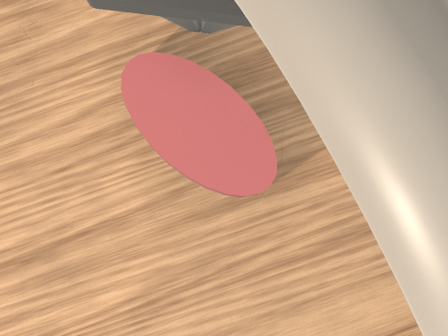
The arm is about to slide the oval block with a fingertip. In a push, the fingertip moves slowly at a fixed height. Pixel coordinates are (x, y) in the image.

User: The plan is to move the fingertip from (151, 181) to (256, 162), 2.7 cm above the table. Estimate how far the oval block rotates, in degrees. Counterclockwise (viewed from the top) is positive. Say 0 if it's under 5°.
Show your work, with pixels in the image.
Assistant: In the image, it goes mostly right.
The center of mass is at (198, 126).
The push's line passes below the center of mass.
Pushing right, below the center of mass, turns it counterclockwise.
Answer: 33
